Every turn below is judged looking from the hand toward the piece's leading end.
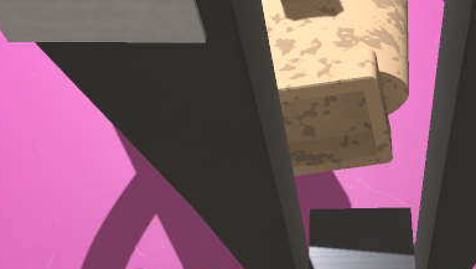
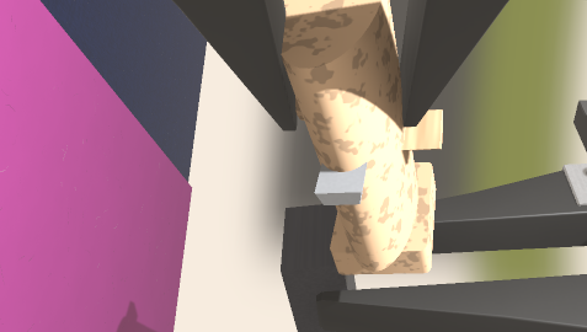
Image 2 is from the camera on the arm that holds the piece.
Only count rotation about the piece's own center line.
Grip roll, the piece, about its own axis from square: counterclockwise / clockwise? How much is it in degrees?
10° clockwise
